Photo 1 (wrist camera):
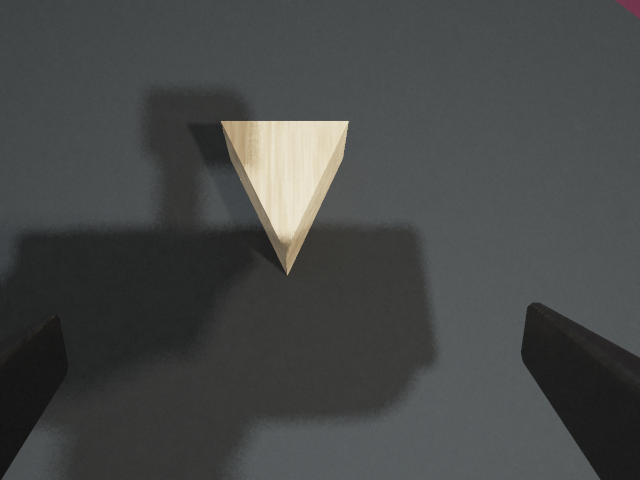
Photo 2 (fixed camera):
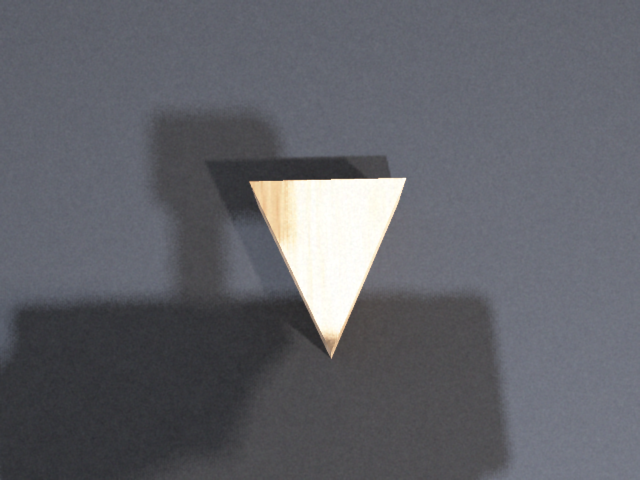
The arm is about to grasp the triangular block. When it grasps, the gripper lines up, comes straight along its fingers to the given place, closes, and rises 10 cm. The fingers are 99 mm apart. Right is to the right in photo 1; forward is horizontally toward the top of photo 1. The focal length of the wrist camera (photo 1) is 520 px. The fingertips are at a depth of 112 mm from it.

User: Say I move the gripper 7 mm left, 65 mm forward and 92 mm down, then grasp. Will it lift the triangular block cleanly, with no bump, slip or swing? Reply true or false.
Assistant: true

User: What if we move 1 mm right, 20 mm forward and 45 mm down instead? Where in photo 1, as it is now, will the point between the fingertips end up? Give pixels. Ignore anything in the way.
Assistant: (304, 298)

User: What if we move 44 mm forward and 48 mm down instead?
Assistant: (301, 230)

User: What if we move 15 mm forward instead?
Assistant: (299, 269)

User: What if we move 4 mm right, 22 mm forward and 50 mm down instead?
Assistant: (312, 296)
